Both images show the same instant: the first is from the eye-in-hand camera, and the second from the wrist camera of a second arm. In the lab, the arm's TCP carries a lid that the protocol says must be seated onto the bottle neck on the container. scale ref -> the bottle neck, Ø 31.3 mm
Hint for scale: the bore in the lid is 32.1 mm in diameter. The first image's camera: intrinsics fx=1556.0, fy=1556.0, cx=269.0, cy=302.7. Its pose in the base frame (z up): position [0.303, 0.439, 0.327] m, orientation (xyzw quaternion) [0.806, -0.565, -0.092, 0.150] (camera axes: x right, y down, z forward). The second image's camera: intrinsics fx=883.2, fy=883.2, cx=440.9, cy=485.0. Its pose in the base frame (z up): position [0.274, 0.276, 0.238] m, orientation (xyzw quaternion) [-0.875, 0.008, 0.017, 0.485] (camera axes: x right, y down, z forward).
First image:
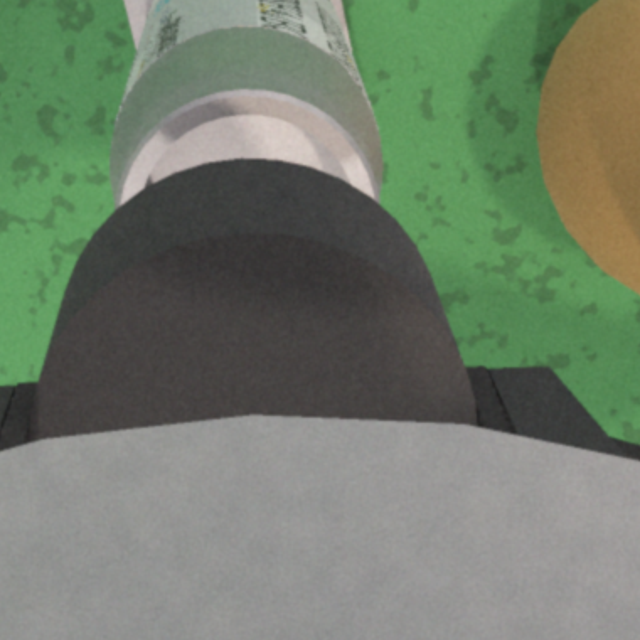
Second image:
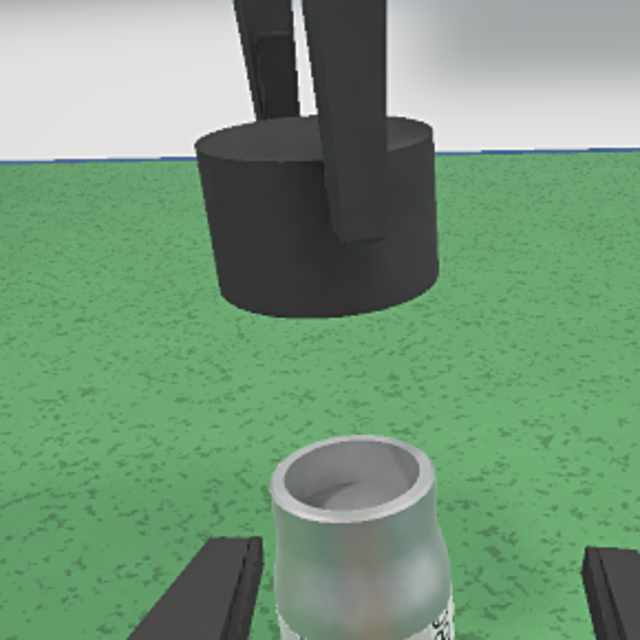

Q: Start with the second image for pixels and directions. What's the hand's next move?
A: It's lined up and straight, so push it straight on.
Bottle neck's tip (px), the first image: (248, 222)
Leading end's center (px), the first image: (250, 343)
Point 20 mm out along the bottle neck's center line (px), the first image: (249, 278)
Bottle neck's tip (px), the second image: (352, 473)
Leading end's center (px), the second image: (330, 279)
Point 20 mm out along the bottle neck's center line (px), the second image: (342, 376)
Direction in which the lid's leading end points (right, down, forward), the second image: [0.04, 0.85, 0.53]
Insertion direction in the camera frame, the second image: [0.04, 0.85, 0.53]
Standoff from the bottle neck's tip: 37.7 mm
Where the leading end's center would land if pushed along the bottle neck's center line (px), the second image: (351, 473)
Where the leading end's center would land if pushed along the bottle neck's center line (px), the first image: (247, 224)
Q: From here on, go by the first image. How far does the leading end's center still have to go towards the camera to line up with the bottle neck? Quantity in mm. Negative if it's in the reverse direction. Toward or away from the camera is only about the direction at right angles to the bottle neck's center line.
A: 0.2
